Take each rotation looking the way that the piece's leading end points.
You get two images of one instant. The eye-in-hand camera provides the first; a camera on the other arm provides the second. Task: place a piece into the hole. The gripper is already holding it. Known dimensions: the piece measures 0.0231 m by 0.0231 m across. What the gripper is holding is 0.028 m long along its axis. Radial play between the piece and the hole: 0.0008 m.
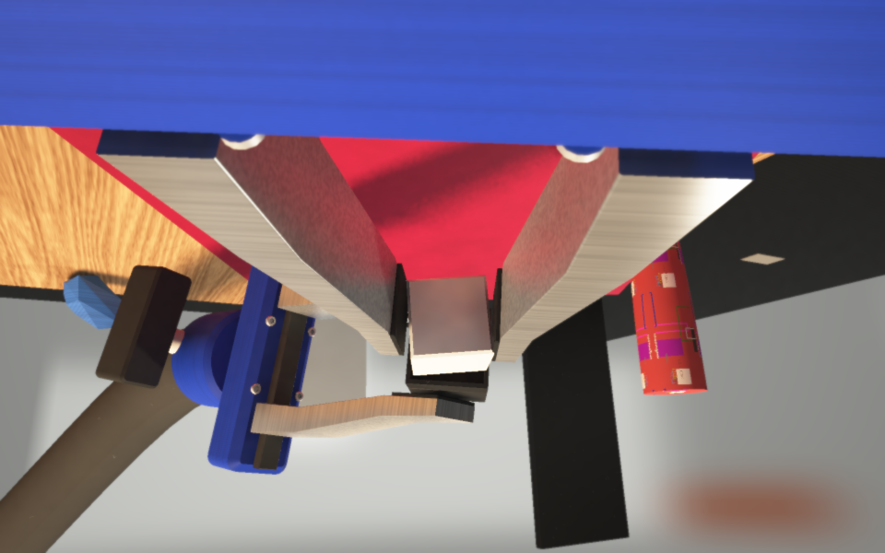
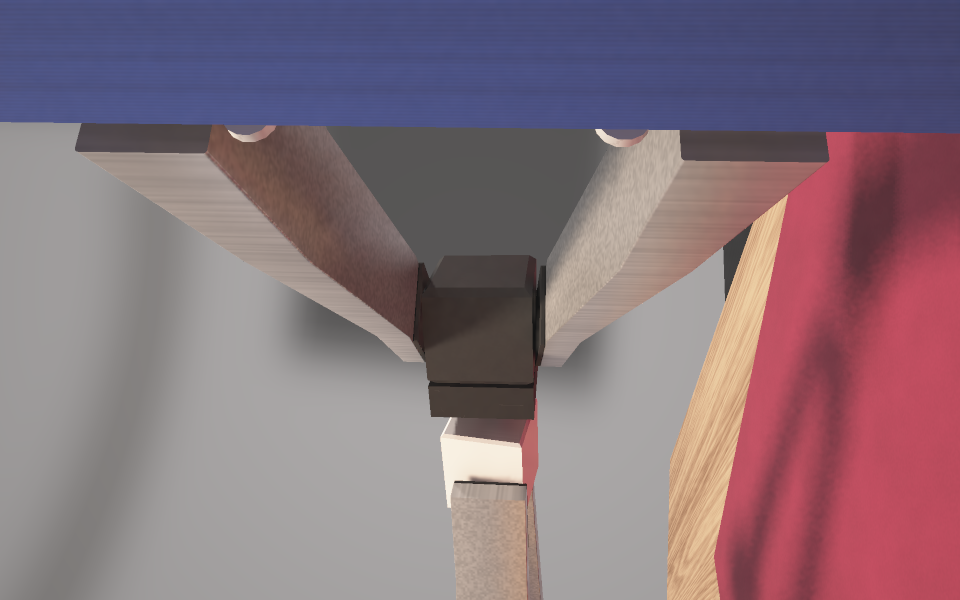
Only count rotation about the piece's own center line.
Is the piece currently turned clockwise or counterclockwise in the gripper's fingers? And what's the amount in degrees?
Counterclockwise, 8.3 degrees
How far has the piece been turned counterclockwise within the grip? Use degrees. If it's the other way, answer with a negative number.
8.3
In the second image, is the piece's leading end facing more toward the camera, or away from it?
Toward
